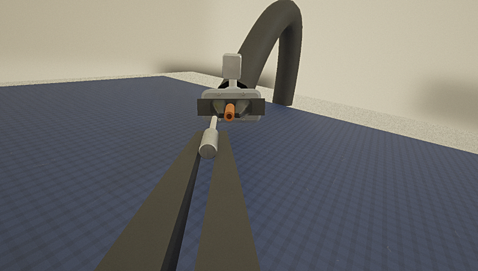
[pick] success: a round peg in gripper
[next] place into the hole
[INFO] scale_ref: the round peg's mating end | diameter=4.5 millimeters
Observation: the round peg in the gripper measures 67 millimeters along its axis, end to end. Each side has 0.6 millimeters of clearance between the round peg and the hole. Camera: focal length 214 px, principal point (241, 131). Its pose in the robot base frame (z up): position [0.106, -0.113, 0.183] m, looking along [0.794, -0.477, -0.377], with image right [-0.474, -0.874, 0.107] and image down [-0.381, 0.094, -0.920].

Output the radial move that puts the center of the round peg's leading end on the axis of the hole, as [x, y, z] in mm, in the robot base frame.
[-5.9, -10.8, -5.6]

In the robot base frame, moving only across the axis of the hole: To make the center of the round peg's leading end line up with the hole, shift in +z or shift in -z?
-z

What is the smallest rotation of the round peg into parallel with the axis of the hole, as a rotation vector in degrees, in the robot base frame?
[0, 0, -2]

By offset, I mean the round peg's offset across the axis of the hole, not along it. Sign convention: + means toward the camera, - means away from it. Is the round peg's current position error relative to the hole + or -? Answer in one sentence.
The error is +.

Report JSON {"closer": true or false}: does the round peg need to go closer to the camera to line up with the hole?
{"closer": false}

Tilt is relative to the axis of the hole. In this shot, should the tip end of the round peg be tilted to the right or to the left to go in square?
It should be tilted to the right.

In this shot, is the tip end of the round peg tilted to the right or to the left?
It's tilted to the left.

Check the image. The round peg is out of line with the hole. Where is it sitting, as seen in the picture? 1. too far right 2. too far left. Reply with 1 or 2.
2

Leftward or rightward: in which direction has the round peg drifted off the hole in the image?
Leftward

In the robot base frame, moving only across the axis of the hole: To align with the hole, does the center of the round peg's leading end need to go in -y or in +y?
-y
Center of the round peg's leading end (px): (214, 118)
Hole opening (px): (229, 116)
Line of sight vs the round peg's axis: 17.5 degrees
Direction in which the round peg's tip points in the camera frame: [-0.06, -0.35, 0.93]

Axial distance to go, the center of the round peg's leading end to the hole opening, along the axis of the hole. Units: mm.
Hard to tell at this size: roughly 21 to 44 mm. A closer look would settle it.
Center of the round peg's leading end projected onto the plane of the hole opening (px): (217, 109)
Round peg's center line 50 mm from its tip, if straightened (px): (207, 139)
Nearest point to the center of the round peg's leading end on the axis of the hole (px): (228, 125)
